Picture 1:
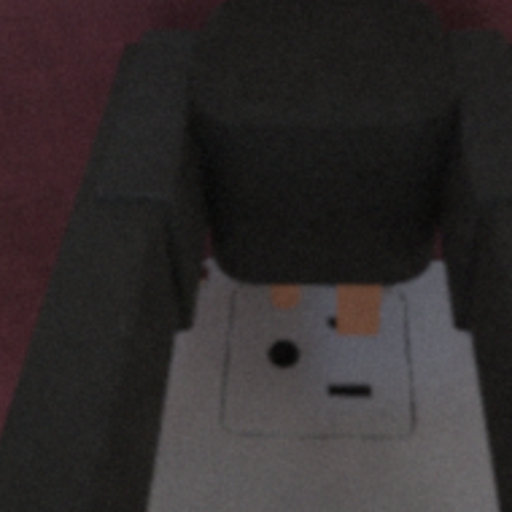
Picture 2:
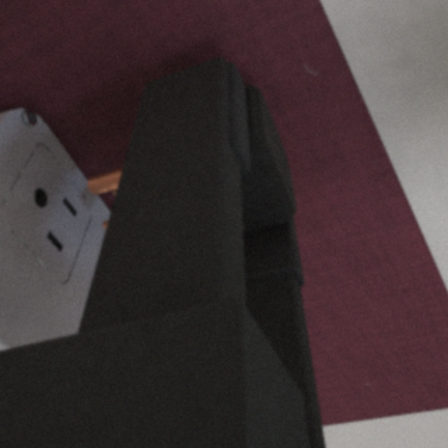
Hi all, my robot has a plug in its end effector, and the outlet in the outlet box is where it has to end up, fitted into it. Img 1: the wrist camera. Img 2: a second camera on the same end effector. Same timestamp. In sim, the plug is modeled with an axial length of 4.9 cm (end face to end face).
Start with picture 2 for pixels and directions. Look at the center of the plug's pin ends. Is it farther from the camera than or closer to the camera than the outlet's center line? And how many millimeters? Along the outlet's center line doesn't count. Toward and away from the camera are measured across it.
Farther, 0.2 mm

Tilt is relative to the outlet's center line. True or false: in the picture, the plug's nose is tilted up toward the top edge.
False
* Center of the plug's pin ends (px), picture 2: (103, 201)
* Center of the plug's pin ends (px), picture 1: (323, 298)
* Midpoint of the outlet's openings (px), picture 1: (318, 354)
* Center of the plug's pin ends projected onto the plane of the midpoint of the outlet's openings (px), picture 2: (53, 211)
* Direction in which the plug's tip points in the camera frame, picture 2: [-0.93, 0.29, 0.22]
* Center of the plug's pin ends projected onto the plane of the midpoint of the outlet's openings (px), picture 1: (319, 353)
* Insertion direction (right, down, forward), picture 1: [-0.04, 0.76, 0.65]
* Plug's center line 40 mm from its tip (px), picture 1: (323, 101)

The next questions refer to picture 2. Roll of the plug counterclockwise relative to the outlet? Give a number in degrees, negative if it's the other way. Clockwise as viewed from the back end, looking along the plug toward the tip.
0
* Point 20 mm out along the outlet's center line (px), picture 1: (323, 283)
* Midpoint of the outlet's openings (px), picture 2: (52, 212)
